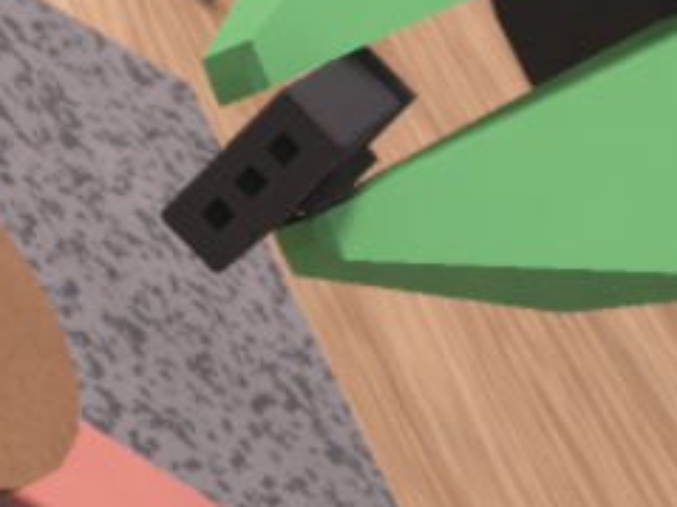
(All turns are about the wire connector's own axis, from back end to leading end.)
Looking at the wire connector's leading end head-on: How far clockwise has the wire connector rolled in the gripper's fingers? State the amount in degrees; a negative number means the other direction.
-22

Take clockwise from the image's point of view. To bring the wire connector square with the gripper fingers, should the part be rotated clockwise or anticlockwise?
clockwise
